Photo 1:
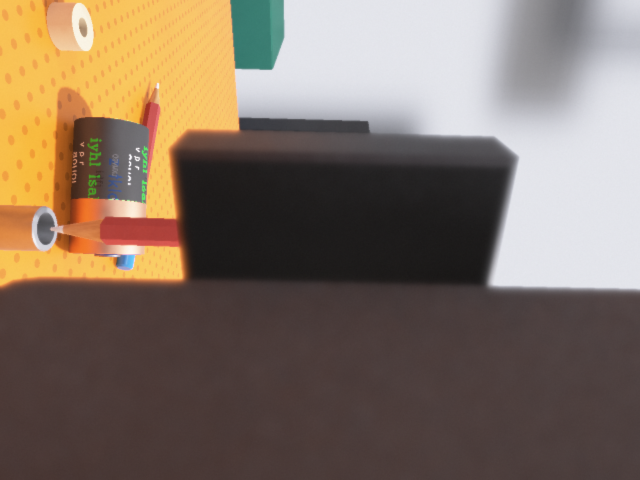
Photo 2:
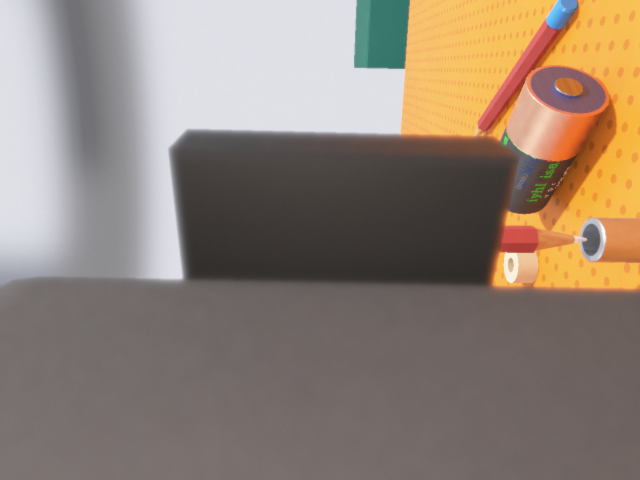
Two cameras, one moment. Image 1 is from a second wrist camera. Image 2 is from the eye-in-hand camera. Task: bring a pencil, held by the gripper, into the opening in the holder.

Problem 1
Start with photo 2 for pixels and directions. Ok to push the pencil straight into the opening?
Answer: Yes. It's lined up and straight, so slide it straight in.
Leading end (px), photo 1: [51, 229]
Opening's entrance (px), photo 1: [46, 228]
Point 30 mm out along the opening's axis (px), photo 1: [135, 231]
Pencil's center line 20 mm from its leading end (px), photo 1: [110, 230]
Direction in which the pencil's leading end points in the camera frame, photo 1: [-1.00, -0.03, 0.01]
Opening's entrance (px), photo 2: [590, 239]
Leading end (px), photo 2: [586, 239]
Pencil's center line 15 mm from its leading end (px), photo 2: [542, 239]
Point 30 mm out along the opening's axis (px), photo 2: [502, 238]
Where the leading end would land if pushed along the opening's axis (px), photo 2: [590, 239]
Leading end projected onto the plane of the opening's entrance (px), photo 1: [46, 228]

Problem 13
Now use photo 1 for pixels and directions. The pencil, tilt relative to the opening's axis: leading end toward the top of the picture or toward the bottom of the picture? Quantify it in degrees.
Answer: 0 deg
